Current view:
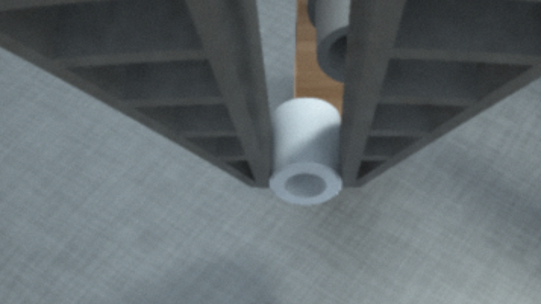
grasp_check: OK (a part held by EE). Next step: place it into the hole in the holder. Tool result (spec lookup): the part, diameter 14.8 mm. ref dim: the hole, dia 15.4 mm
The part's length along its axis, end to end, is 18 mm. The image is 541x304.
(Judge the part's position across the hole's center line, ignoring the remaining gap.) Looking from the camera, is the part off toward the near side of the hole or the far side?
Near side
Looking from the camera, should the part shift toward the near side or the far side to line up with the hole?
Far side
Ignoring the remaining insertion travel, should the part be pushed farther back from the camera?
Yes.
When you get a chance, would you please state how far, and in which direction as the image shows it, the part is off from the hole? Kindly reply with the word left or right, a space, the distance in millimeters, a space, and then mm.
left 12.8 mm
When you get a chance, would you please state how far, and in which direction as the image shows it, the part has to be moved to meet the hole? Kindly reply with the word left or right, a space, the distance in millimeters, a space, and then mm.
right 12.8 mm
